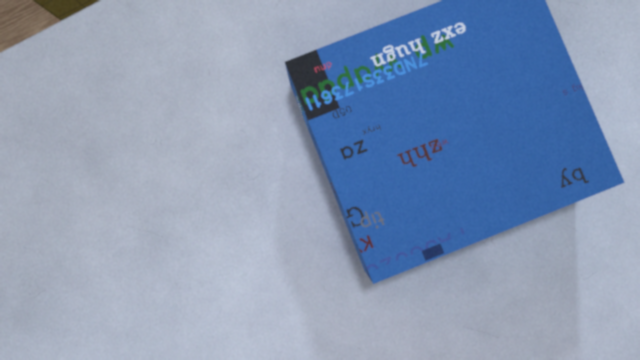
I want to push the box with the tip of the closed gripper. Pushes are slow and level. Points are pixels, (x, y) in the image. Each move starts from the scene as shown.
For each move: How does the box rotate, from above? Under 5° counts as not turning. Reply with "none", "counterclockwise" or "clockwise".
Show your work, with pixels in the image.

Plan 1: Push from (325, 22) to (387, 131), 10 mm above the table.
Center of mass: (441, 129)
Looking along the push, its line passes 27 mm right of the center of mass.
Pushing on the right turns it counterclockwise.
Answer: counterclockwise

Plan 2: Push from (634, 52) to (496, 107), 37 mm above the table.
Center of mass: (441, 129)
The line of the push goes through the center of mass.
That leaves almost no lever to turn it.
Answer: none

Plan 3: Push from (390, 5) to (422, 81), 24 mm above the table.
Center of mass: (441, 129)
Looking along the push, its line passes 1 mm left of the center of mass.
That leaves almost no lever to turn it.
Answer: none

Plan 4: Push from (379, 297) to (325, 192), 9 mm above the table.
Center of mass: (441, 129)
Looking along the push, its line passes 83 mm left of the center of mass.
Pushing on the left turns it clockwise.
Answer: clockwise

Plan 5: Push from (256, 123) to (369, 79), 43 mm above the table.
Center of mass: (441, 129)
Looking along the push, its line passes 43 mm left of the center of mass.
Pushing on the left turns it clockwise.
Answer: clockwise

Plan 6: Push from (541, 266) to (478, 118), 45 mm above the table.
Center of mass: (441, 129)
Looking along the push, its line passes 17 mm right of the center of mass.
Pushing on the right turns it counterclockwise.
Answer: counterclockwise

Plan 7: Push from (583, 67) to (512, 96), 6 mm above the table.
Center of mass: (441, 129)
Looking along the push, its line passes 4 mm right of the center of mass.
That leaves almost no lever to turn it.
Answer: none
